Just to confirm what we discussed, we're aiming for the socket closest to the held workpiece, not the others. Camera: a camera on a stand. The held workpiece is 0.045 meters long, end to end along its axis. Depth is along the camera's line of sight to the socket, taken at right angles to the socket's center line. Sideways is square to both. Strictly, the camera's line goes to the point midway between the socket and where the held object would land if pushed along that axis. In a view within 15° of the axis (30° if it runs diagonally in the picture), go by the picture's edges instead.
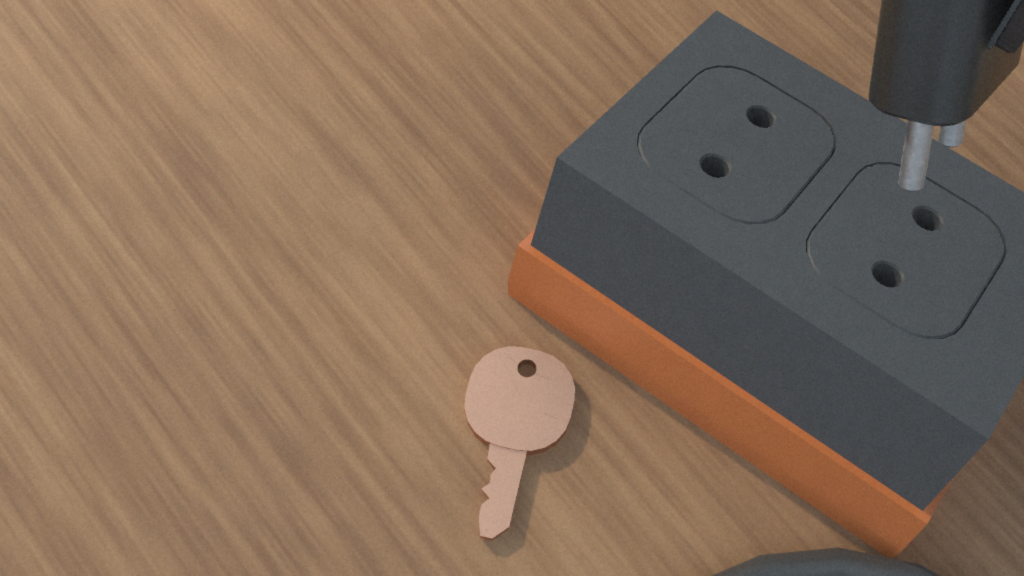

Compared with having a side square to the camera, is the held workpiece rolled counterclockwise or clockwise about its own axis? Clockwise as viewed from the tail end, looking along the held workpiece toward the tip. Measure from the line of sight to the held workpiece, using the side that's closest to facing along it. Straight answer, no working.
clockwise
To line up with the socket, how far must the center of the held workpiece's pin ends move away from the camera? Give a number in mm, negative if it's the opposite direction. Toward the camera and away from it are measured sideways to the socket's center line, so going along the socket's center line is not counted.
-1.9
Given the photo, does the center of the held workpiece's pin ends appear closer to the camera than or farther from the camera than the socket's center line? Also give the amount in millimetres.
1.9 mm farther
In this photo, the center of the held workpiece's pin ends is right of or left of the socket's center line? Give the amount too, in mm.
4.6 mm left
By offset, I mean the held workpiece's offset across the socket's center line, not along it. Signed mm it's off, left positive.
4.6 mm
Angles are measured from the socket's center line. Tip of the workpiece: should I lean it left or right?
Left.
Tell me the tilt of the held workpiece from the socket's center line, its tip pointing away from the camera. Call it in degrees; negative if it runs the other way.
-8
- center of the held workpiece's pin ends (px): x=930, y=164
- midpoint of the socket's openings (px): x=908, y=245
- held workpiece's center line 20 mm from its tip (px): x=948, y=61
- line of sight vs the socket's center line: 48°
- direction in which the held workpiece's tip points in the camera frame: [0.04, 0.83, 0.56]
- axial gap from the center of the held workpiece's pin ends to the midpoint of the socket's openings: 17.5 mm
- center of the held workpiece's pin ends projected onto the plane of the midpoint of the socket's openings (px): x=890, y=227
